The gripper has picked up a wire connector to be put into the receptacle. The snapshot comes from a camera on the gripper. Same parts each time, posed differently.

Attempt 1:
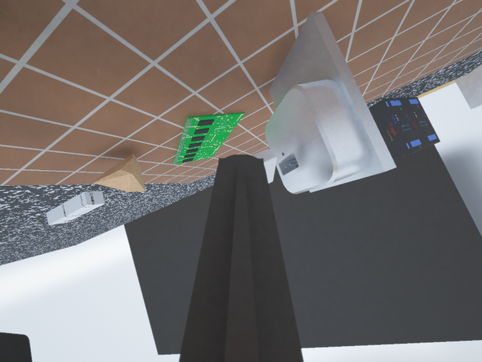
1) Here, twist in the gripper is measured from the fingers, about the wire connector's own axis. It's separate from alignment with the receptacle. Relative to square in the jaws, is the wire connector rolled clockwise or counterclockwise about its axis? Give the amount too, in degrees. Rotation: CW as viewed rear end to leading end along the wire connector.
0 degrees
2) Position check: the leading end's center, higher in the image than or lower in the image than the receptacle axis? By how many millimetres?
Higher, 3 mm
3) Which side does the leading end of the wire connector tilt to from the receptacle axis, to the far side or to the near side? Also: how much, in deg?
Far side, 5 degrees

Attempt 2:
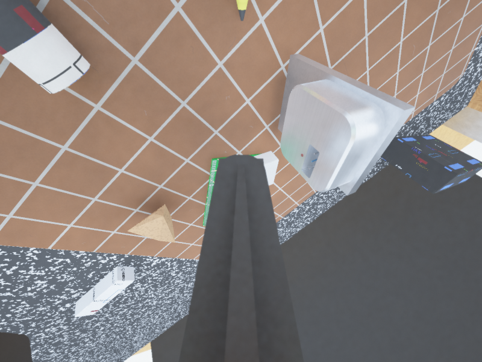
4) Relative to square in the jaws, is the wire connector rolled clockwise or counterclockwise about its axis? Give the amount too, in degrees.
Clockwise, 2 degrees
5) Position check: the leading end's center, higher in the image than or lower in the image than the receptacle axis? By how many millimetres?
Higher, 4 mm
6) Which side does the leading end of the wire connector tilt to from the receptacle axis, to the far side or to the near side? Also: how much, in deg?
Far side, 1 degree

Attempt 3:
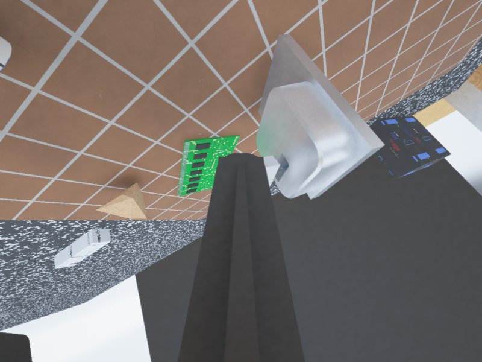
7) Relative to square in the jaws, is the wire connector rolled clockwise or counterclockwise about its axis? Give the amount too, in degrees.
Clockwise, 4 degrees
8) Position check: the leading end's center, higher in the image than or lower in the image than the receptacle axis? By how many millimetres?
Lower, 1 mm
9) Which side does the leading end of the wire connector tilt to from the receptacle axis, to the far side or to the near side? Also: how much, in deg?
Far side, 11 degrees

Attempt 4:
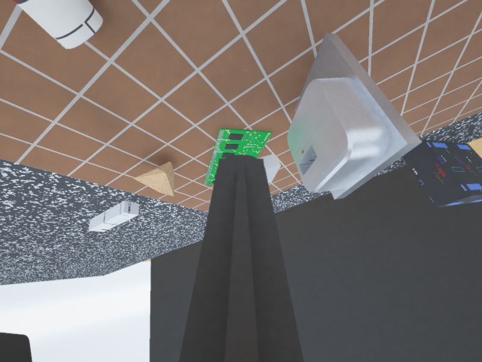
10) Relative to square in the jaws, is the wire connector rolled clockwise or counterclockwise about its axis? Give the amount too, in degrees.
Clockwise, 16 degrees
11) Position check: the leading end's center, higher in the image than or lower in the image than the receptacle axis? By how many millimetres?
Lower, 2 mm
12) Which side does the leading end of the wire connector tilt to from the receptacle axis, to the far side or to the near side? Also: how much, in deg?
Far side, 7 degrees

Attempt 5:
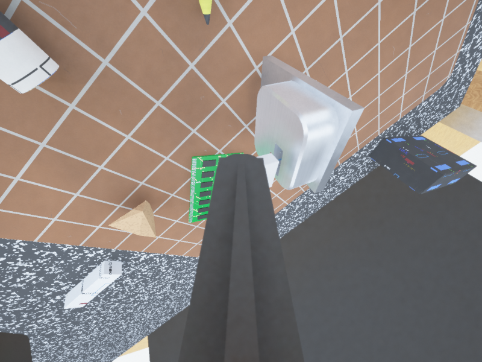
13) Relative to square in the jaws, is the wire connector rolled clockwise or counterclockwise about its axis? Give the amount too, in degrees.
0 degrees
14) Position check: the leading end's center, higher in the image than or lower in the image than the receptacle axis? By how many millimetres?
Lower, 5 mm
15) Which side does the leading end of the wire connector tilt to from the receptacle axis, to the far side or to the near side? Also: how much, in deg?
Far side, 6 degrees

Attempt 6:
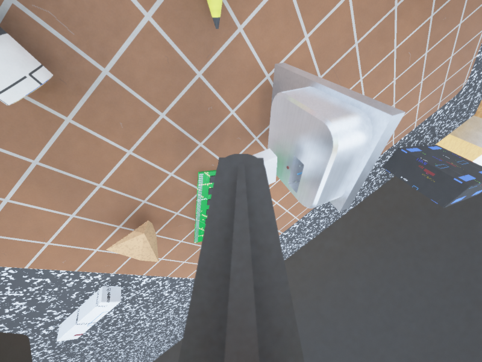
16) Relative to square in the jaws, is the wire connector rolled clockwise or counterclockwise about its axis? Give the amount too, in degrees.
0 degrees
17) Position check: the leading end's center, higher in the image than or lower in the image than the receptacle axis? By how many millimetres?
Higher, 9 mm
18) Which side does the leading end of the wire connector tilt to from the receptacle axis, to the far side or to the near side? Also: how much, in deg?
Near side, 5 degrees

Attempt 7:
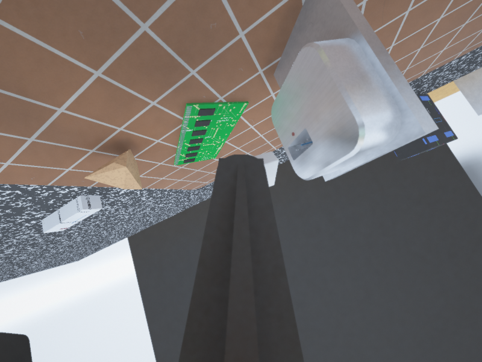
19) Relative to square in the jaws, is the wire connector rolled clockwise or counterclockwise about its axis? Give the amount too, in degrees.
0 degrees
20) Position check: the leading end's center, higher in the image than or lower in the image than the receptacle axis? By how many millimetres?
Lower, 8 mm
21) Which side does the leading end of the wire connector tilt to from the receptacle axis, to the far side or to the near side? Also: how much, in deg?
Near side, 1 degree

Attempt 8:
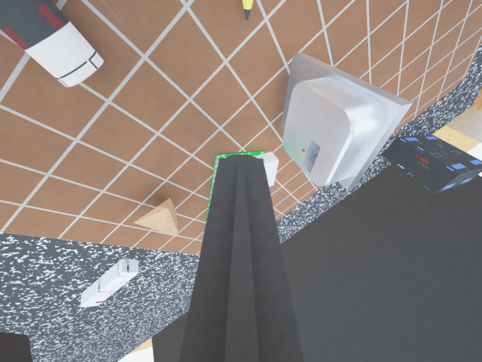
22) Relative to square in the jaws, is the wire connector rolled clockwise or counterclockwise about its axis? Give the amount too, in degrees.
0 degrees
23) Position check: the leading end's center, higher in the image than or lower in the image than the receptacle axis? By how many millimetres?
0 mm
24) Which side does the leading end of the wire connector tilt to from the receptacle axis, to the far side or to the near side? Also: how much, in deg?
0 degrees
